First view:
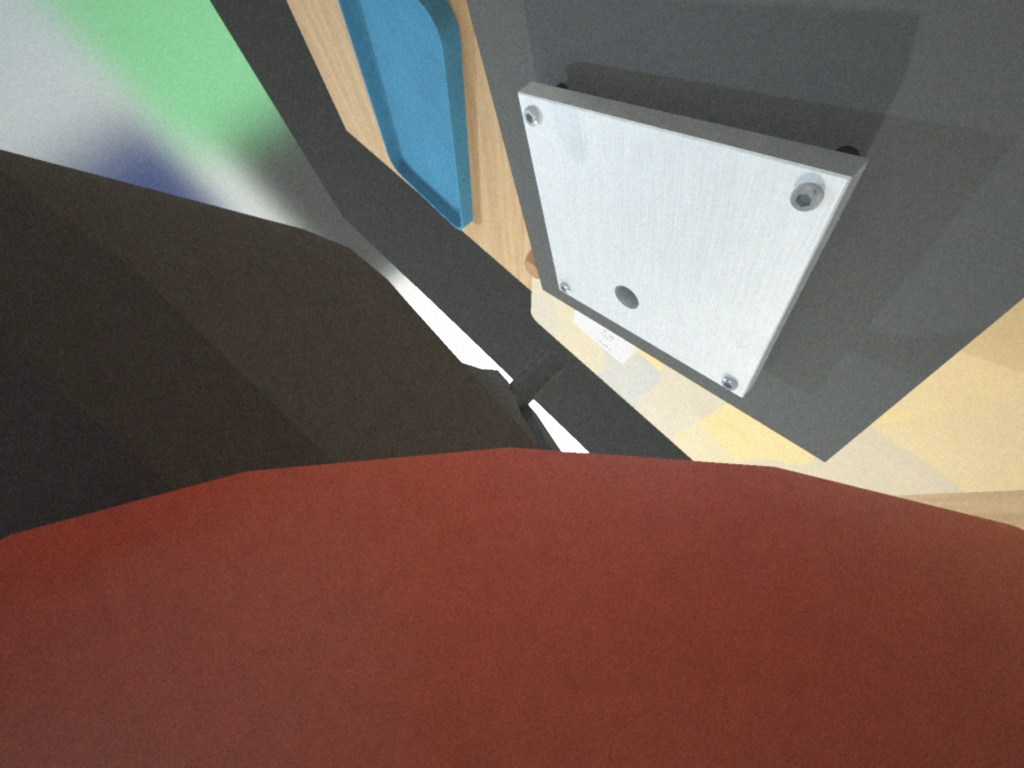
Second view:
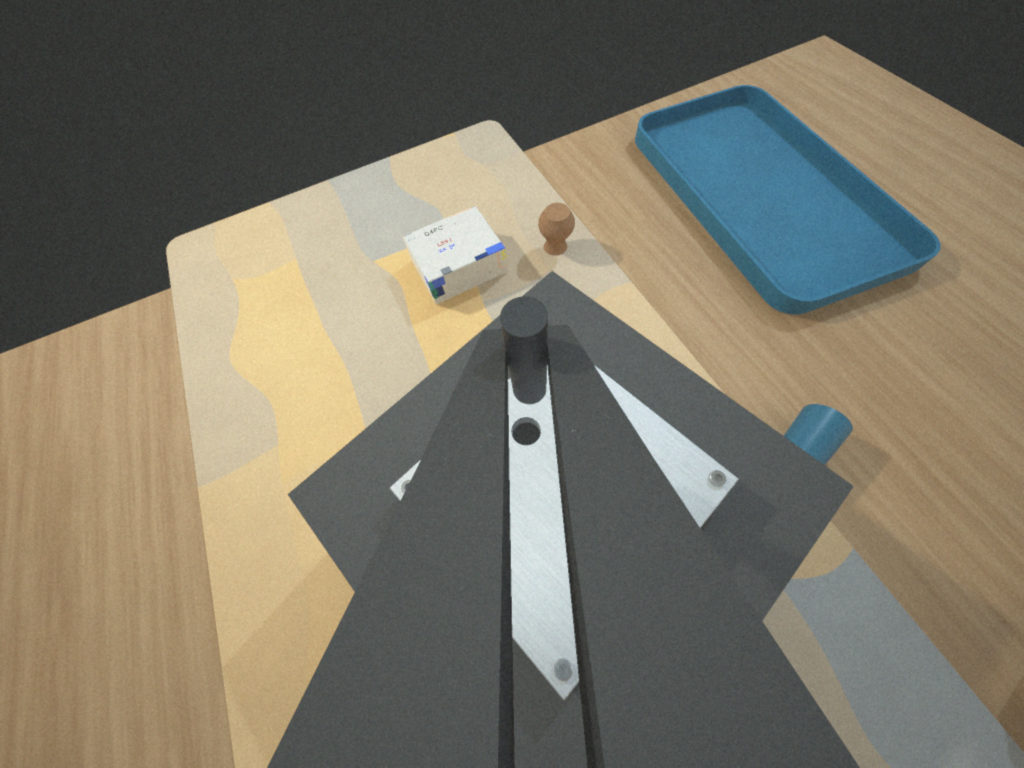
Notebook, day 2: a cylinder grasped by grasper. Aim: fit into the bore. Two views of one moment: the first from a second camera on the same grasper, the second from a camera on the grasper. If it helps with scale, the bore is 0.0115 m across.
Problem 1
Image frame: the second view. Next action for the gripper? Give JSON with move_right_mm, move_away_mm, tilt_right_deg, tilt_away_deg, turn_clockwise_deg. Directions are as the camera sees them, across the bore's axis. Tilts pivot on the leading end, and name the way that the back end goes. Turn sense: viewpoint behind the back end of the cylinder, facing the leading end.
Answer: {"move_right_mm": -2.2, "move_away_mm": 0.0, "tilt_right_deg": 1, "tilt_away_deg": 2, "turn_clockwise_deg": 0}
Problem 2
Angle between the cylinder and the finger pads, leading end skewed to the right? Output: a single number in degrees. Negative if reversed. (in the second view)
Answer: 1
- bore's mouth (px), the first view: [626, 297]
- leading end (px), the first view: [552, 360]
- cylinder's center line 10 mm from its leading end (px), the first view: [533, 379]
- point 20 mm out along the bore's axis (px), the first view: [591, 331]
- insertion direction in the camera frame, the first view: [0.71, -0.67, 0.19]
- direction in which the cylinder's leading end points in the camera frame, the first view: [0.70, -0.68, 0.22]
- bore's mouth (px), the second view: [526, 431]
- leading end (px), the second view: [529, 388]
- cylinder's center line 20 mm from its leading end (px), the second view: [527, 358]
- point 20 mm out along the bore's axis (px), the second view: [524, 412]
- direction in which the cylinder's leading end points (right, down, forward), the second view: [0.08, 0.41, 0.91]
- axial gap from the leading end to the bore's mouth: 38.9 mm
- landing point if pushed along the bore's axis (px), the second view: [531, 430]
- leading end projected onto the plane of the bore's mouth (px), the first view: [622, 292]
